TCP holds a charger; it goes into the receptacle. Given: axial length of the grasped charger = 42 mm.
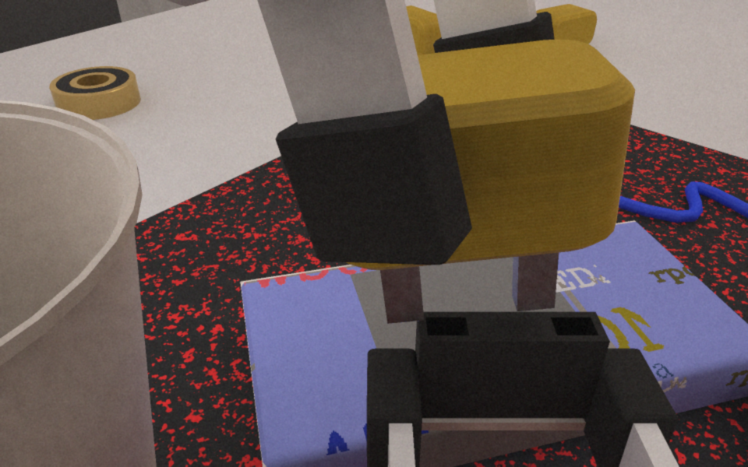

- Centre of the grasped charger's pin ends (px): [468, 310]
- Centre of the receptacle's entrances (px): [510, 326]
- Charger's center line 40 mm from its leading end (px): [461, 89]
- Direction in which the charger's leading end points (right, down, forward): [0.11, 0.82, 0.57]
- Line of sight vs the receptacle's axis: 49 degrees
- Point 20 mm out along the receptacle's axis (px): [527, 228]
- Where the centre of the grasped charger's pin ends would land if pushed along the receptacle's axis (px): [467, 320]
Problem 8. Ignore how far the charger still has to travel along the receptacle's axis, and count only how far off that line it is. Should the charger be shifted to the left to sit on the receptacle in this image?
No
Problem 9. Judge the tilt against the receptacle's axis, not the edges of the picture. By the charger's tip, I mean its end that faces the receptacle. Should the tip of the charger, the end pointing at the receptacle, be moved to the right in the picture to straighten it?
No
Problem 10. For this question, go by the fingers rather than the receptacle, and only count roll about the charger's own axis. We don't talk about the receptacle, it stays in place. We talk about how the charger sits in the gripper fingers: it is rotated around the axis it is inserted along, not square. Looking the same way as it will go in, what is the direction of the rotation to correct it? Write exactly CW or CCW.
CW
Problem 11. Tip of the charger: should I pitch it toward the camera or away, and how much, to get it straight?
Toward, 3°
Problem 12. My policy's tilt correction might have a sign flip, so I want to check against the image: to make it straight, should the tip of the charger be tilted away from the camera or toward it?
The tip should be tilted toward the camera.
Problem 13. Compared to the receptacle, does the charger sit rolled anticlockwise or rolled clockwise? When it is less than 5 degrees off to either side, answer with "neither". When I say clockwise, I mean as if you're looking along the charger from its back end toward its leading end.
neither
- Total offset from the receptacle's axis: 7.4 mm
